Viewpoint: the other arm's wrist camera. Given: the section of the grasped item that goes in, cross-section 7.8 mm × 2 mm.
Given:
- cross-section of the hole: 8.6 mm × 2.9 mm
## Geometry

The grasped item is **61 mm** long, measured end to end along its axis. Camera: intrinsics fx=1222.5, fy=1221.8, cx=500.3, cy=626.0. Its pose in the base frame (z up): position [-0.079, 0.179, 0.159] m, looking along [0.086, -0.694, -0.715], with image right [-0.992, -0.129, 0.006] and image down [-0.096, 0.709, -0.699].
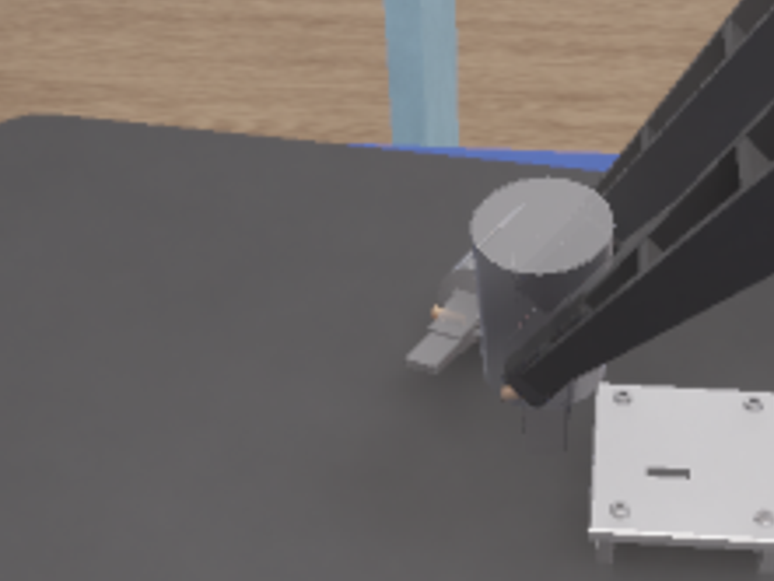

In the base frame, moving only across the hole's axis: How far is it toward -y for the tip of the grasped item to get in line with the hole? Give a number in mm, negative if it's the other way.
1
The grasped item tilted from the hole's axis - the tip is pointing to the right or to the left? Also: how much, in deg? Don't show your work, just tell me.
0 degrees
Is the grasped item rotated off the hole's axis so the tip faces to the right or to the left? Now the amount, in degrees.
0 degrees
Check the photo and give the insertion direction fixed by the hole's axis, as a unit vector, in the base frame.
[0.00, 0.00, -1.00]
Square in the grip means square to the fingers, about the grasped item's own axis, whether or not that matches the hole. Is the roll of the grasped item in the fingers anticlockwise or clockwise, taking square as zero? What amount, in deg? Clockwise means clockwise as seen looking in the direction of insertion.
Unclear from this view: probably between 5 degrees clockwise and 28 degrees anticlockwise. A closer look or another angle would help.
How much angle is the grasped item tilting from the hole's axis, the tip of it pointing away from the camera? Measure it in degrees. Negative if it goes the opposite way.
20
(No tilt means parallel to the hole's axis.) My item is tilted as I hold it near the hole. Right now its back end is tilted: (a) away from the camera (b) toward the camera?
b
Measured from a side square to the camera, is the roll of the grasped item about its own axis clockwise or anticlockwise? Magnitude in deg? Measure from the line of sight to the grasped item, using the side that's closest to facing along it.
Can't tell exactly from this view: somewhere between 22 degrees clockwise and 11 degrees anticlockwise. I'd look again from closer, or from another side.
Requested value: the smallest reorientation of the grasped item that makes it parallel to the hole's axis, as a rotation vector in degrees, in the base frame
[20, 0, 0]
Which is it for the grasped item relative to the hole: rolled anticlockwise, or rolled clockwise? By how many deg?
Hard to tell from this view: somewhere between 0 degrees and 33 degrees anticlockwise. A closer look or another angle would help.
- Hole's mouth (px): [668, 472]
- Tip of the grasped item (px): [545, 450]
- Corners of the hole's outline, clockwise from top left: [645, 466], [690, 469], [690, 478], [645, 476]
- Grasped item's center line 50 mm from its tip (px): [543, 276]
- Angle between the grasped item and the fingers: 47 degrees
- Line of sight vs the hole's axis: 52 degrees
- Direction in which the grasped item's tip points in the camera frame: [0.04, 0.41, 0.91]
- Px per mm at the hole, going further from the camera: 3.2
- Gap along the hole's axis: 3 mm
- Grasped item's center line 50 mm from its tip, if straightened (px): [555, 204]
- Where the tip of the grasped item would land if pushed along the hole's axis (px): [545, 465]
